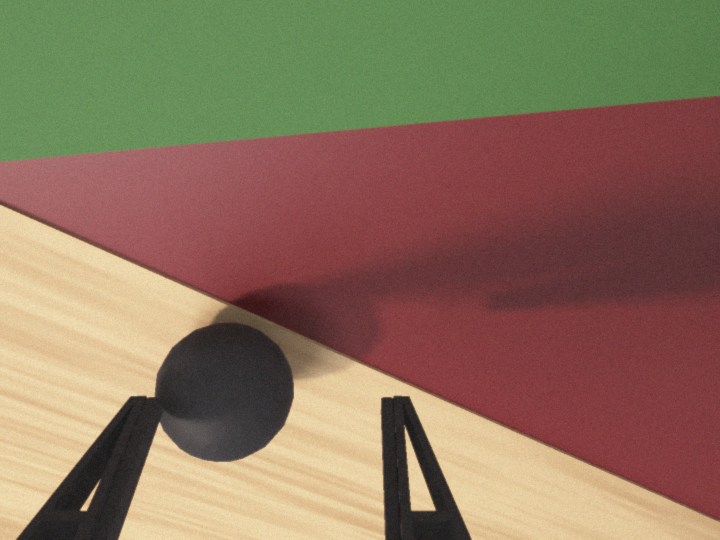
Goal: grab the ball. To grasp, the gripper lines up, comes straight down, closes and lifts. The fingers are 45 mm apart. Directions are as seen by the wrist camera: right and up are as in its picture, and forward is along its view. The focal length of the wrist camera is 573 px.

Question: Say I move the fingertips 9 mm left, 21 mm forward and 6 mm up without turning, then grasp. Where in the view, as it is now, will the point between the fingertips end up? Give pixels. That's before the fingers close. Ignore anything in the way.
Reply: (247, 358)

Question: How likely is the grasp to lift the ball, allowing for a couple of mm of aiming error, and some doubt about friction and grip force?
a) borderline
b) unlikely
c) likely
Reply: c
